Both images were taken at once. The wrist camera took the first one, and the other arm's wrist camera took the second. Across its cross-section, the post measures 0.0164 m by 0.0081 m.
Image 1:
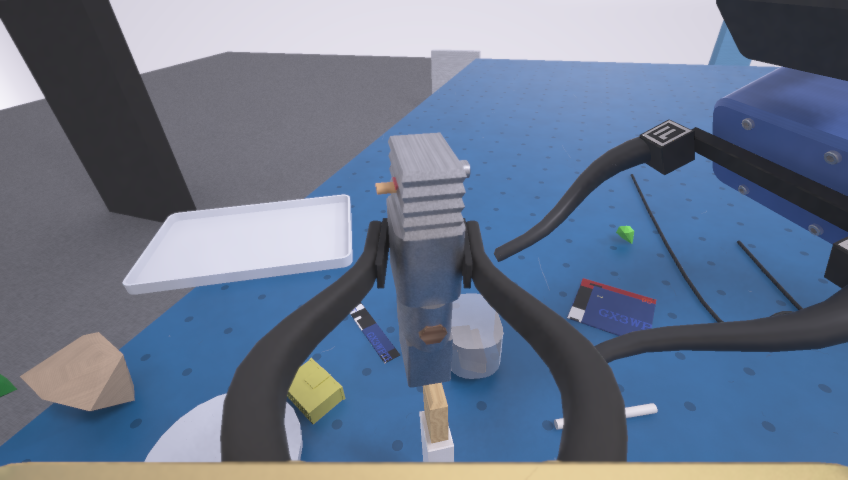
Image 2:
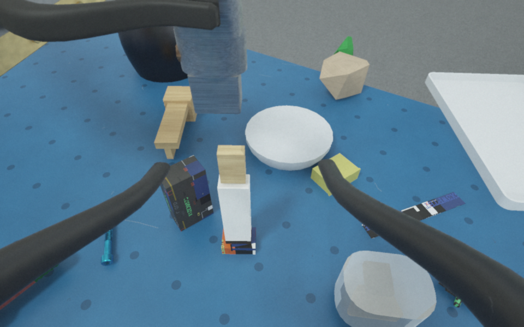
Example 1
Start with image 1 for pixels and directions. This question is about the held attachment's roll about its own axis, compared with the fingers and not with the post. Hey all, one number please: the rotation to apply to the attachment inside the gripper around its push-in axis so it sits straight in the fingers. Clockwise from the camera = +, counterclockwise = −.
11°
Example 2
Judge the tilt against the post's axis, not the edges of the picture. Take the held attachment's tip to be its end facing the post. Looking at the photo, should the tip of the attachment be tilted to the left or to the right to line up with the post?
To the right.
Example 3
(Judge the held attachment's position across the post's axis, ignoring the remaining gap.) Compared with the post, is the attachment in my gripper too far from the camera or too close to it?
It's too close to the camera.
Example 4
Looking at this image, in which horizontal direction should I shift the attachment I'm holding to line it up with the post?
To the right.
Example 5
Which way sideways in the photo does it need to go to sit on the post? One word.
right
